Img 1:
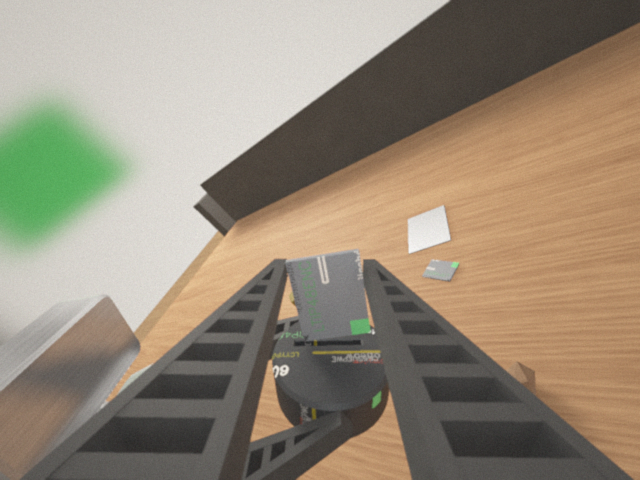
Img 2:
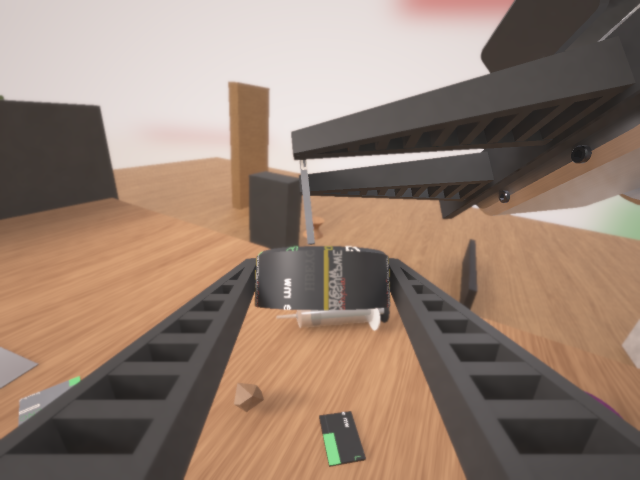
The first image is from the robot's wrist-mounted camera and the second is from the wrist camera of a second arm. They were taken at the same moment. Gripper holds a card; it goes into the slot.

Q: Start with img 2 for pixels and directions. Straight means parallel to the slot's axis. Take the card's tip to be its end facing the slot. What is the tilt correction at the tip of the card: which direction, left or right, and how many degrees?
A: Left, 6°
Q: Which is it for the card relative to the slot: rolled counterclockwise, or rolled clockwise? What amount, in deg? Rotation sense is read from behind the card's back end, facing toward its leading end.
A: 0 deg
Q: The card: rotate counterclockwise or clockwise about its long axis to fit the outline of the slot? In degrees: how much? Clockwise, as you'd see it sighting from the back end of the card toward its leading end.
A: 0 deg
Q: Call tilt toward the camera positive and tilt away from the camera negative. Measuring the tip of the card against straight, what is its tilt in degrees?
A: -8°
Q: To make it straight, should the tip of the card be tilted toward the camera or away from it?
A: The tip should be tilted 8° toward the camera.
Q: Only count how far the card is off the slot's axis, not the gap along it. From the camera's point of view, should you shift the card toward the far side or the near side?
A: The near side
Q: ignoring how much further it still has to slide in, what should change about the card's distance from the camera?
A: make it closer
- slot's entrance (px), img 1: (328, 342)
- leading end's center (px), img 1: (337, 335)
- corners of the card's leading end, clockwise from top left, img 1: (304, 337), (369, 329), (370, 332), (304, 341)
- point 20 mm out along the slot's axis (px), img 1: (326, 298)
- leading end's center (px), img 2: (311, 244)
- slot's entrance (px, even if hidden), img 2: (310, 254)
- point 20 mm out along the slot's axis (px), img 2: (310, 195)
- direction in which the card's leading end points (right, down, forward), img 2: [0.10, 0.99, -0.02]
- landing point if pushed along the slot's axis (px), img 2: (311, 255)
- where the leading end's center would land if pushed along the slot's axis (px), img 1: (337, 342)
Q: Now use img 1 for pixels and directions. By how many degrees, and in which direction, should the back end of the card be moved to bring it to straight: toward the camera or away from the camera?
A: 6°, toward the camera
